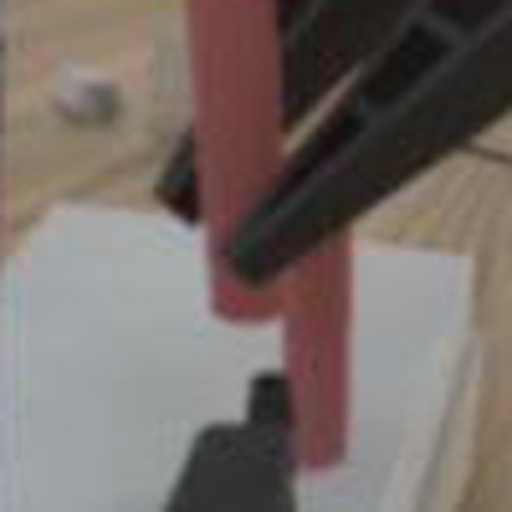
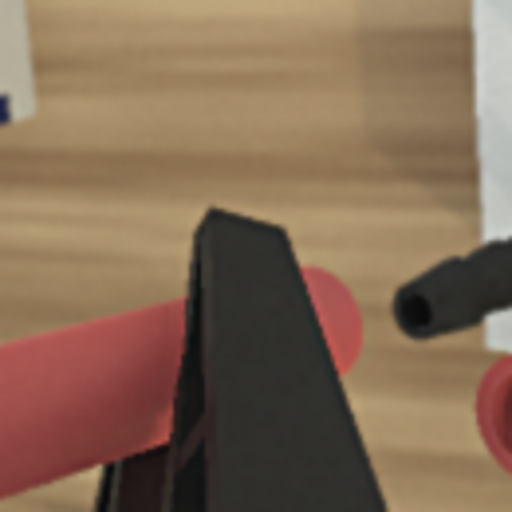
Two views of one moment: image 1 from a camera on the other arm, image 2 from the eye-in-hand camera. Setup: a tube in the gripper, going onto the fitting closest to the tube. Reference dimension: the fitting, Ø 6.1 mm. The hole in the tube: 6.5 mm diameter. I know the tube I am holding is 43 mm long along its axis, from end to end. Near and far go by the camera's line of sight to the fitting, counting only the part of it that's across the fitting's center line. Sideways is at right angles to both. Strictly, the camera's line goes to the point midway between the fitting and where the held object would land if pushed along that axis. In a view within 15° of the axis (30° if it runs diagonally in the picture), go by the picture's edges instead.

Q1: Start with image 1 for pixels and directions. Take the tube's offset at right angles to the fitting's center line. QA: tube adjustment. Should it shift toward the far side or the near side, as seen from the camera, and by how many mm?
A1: Far side, 1.1 mm

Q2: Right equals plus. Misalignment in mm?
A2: -2.0 mm

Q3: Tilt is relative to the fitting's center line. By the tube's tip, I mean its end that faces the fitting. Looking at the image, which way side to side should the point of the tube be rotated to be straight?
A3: Left

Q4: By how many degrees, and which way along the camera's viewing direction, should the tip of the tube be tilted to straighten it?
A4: 6° away from the camera
